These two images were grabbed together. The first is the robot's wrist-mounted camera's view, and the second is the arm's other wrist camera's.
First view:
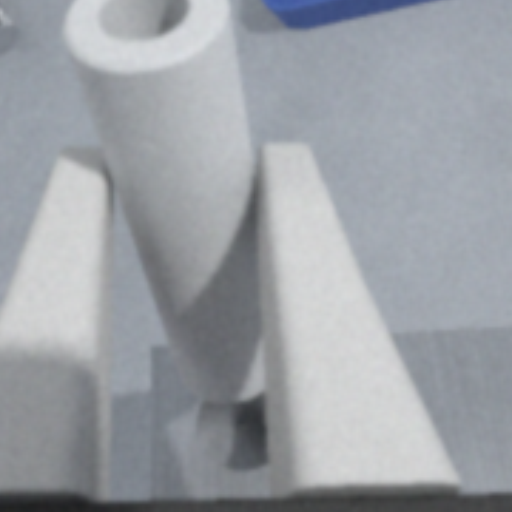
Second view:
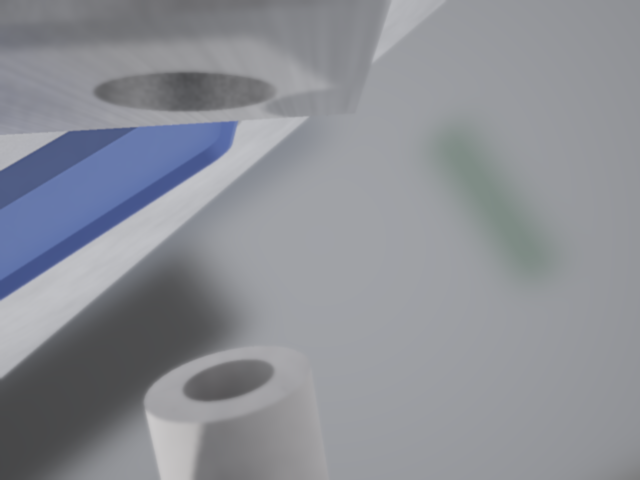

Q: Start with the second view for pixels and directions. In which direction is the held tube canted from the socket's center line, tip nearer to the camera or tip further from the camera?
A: Nearer
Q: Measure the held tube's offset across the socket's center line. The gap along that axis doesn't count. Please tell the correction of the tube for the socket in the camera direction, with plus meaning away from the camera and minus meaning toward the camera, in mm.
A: -0.9 mm
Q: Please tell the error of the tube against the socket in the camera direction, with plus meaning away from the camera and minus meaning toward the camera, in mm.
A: +0.9 mm
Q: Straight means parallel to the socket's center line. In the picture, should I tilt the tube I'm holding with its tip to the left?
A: No
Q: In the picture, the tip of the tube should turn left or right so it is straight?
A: right
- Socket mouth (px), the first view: (242, 423)
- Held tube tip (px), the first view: (228, 353)
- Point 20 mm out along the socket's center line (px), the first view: (240, 383)
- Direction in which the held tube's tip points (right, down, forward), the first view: [0.15, 0.65, 0.74]
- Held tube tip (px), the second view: (229, 378)
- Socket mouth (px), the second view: (189, 94)
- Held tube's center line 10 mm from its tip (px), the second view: (245, 462)
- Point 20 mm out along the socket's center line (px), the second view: (203, 291)
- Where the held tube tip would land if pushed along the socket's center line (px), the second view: (208, 96)
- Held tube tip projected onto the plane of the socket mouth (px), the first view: (233, 417)
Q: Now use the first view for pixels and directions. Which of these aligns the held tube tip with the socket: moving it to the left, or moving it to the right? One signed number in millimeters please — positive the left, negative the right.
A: -1.7
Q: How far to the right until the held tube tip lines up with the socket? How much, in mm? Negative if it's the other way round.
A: 1.7
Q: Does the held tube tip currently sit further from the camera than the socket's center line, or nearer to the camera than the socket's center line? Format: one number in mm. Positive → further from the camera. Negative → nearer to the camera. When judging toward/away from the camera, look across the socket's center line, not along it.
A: 1.3
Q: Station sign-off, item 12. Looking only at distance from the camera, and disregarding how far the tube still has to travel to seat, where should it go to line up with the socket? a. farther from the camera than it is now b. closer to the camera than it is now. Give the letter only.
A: b
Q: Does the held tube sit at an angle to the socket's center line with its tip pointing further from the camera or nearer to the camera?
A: Nearer
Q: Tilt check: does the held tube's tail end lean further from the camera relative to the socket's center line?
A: Yes
